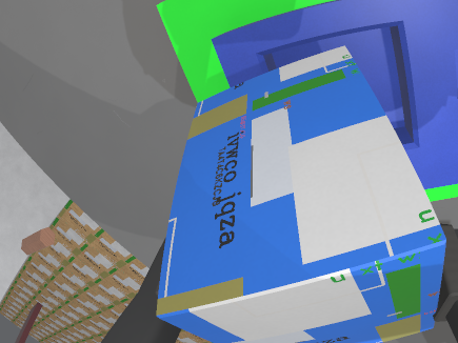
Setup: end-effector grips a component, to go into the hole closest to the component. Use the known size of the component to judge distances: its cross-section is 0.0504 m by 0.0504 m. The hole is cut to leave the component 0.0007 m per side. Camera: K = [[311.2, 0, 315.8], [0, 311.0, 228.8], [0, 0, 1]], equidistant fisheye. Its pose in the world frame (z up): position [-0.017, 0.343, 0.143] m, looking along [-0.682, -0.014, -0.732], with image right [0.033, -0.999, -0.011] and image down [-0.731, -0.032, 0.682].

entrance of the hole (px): [345, 100]
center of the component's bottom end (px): [295, 129]
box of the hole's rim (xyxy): [262, 26, 414, 167]
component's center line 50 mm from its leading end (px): [313, 246]
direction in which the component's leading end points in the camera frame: [-0.14, -0.80, 0.58]
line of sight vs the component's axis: 36 degrees
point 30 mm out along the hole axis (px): [351, 132]
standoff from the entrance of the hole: 16.2 mm
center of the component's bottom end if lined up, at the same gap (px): [348, 115]
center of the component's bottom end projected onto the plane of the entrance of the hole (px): [297, 113]
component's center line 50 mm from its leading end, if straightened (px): [280, 222]
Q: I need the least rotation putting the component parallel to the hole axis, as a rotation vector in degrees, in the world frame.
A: [-9, 11, 0]
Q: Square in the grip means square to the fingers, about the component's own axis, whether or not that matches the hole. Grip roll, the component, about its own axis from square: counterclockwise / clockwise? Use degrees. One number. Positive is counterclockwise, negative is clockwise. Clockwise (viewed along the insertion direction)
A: 18
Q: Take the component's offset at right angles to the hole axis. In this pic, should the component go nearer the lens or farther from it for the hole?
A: Nearer
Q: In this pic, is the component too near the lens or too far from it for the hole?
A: Too far
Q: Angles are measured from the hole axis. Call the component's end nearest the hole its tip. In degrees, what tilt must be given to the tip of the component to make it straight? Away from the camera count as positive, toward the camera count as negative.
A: +11°
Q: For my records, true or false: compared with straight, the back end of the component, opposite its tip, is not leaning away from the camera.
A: False
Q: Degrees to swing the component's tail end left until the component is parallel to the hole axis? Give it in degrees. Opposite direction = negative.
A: 8
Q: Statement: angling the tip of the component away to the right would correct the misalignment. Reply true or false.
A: true
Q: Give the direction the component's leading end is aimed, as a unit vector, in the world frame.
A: [0.19, 0.15, -0.97]
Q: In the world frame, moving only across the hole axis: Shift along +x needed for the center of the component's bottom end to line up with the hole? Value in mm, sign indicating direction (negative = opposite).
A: 6.3
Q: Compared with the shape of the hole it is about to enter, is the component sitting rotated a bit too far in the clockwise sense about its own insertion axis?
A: No
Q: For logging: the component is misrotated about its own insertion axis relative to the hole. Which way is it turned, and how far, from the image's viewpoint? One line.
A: counterclockwise 4 degrees
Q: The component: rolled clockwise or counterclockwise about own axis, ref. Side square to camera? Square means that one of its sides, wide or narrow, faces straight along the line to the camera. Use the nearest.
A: counterclockwise
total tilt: 14 degrees
